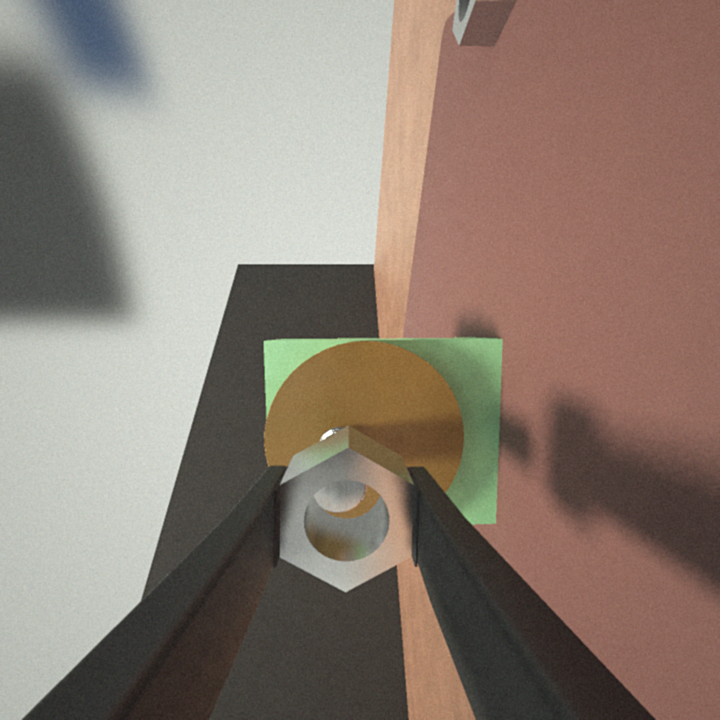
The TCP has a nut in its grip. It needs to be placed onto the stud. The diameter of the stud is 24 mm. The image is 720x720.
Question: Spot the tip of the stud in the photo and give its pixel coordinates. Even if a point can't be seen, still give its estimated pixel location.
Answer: (337, 486)
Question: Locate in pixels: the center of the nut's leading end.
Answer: (347, 485)
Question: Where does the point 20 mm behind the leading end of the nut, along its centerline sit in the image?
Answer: (346, 520)
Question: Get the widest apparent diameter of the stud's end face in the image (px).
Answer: 54 px
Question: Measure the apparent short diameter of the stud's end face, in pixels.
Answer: 52 px
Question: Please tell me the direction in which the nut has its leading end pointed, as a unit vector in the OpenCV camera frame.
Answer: [-0.03, -0.09, 1.00]
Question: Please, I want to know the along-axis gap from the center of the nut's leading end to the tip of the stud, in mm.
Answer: 12.0 mm
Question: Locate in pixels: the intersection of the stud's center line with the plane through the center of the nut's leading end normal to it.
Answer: (336, 503)
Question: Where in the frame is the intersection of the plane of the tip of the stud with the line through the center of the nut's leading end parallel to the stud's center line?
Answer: (347, 470)
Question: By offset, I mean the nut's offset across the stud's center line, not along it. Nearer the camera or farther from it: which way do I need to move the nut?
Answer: Farther from it.
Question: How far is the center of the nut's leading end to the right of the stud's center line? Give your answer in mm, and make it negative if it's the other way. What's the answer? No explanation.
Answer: 3.7
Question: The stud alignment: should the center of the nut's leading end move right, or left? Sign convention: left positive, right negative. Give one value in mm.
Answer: 3.7
